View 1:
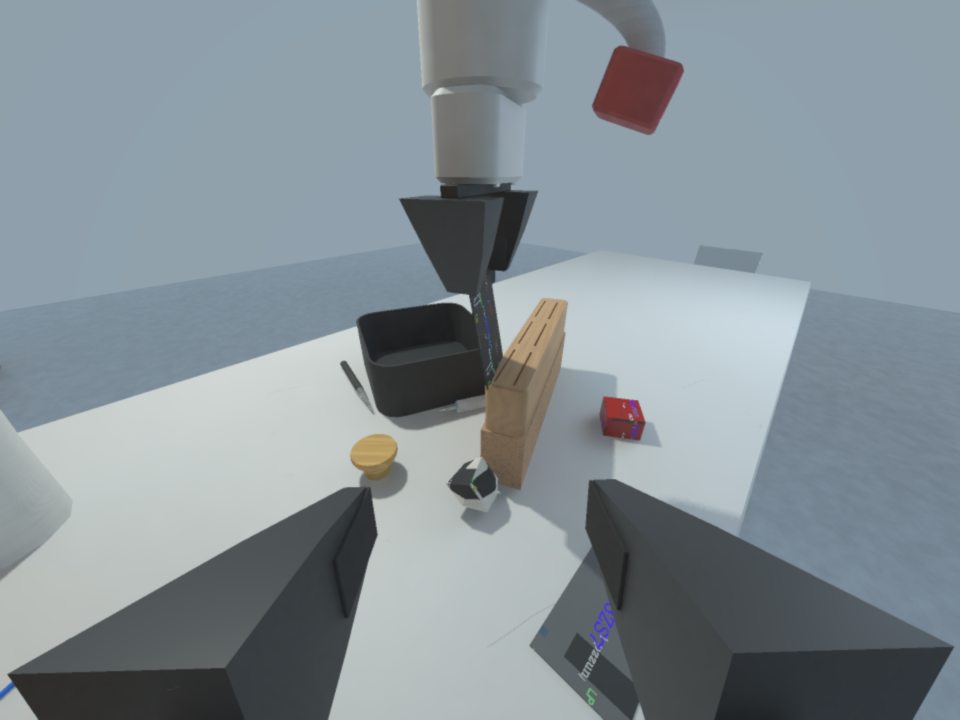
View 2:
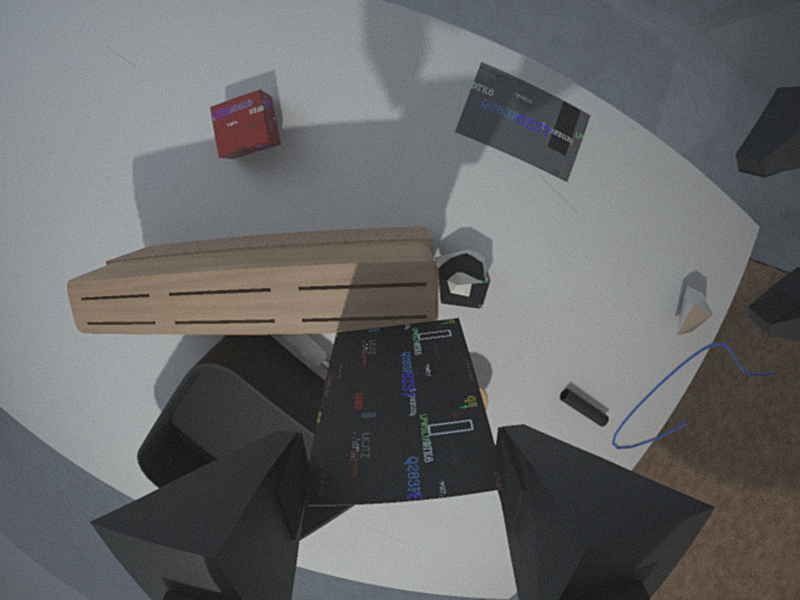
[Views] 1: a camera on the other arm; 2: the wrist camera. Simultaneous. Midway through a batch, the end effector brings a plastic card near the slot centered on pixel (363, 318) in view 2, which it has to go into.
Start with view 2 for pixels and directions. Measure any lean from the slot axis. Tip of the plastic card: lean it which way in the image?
Right
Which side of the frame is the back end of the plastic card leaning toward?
Right
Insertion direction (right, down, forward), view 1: [0.00, 0.87, 0.49]
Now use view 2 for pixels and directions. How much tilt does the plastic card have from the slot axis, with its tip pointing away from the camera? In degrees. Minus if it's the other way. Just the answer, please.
-10.2
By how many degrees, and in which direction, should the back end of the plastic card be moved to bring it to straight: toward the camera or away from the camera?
10.2°, toward the camera
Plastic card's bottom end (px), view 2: (397, 325)
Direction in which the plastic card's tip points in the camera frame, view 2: [-0.02, -0.47, 0.88]
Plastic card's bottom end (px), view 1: (495, 371)
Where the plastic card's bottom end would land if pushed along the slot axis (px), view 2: (397, 325)
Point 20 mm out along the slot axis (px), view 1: (506, 341)
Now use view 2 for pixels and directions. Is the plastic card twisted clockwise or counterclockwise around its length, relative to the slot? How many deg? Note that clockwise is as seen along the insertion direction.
5.7° counterclockwise
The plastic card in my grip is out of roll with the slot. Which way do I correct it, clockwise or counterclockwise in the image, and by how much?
Clockwise, by 5.7°.
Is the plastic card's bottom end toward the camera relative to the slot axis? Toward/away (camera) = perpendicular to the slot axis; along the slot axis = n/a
No
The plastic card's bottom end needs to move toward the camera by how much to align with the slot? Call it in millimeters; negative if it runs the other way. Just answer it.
1
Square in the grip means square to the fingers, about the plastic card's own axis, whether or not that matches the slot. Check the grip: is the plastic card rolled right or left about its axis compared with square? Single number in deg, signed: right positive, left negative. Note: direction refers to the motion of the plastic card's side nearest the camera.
-5.7
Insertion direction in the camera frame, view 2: [-0.01, -0.30, 0.95]
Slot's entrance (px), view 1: (505, 364)
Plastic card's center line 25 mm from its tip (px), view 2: (398, 360)
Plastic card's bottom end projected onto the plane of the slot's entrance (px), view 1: (495, 372)
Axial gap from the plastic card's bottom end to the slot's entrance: 0 mm
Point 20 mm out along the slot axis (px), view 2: (359, 337)
